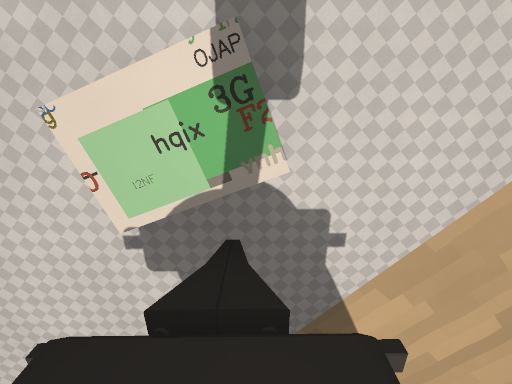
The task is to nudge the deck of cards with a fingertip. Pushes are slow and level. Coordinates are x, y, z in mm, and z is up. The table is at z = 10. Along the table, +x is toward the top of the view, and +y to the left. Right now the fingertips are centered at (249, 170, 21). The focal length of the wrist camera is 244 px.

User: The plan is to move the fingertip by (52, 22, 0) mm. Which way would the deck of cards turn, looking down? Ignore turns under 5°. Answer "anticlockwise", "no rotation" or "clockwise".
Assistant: no rotation

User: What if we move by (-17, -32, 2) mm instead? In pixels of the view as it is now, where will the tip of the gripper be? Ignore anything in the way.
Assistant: (286, 276)

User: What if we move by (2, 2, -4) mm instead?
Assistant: (231, 244)

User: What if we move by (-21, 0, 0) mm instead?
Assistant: (234, 280)

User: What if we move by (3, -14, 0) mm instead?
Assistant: (258, 246)

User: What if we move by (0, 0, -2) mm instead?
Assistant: (233, 248)
